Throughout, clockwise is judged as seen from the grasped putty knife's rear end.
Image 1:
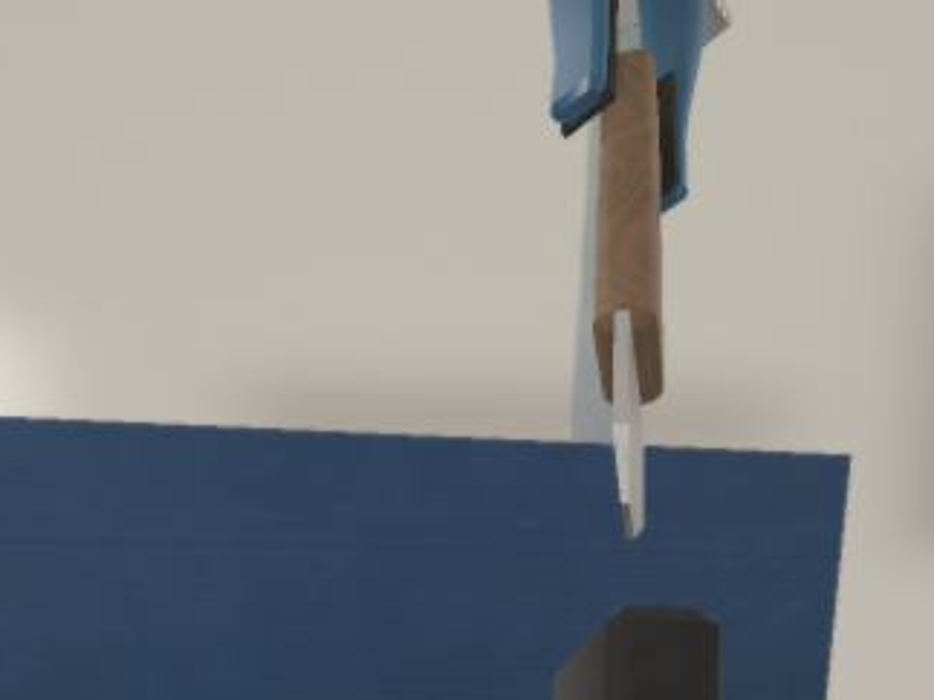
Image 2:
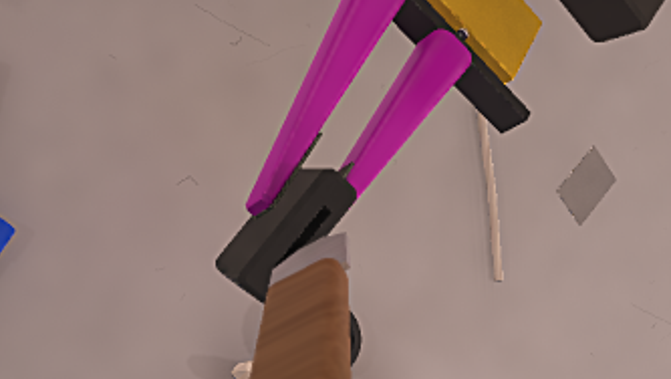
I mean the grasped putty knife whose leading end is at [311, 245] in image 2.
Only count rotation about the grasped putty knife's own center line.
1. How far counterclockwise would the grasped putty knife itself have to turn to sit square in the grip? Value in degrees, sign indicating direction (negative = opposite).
-28
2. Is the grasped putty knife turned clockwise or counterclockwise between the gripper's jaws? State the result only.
counterclockwise
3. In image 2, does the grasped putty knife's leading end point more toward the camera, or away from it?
away
